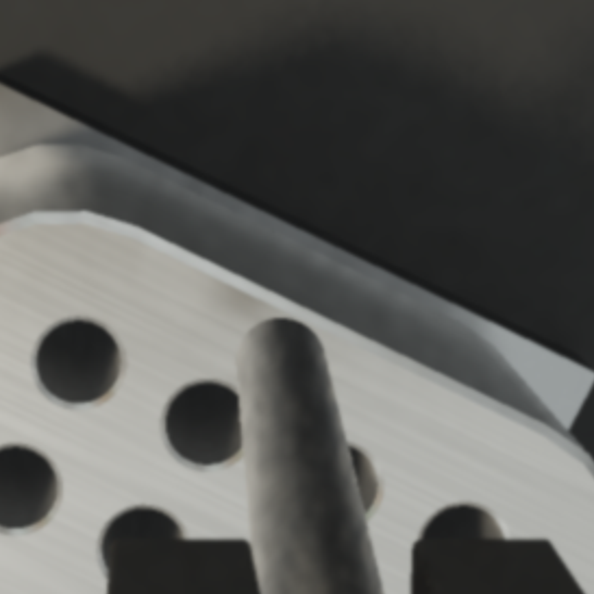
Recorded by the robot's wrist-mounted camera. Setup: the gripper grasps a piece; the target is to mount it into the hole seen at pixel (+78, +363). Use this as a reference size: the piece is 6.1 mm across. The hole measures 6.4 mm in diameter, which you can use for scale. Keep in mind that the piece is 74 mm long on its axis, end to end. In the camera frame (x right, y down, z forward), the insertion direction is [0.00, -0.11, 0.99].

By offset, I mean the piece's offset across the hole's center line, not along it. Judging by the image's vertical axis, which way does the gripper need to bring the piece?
Down

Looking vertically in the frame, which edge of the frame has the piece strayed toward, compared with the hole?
The top edge

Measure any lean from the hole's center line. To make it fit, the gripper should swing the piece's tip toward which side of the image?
Left

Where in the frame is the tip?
(281, 361)

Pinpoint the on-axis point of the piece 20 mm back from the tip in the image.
(294, 444)

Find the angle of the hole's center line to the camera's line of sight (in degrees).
14

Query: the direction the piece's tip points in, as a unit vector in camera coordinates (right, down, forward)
[0.07, -0.12, 0.99]

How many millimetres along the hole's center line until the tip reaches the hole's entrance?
Unclear from nearly end-on: roughly 2 to 19 mm. A look from the side would settle it.

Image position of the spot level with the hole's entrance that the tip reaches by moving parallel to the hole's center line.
(264, 323)

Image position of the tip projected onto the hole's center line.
(80, 404)

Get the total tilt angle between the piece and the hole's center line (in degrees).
4
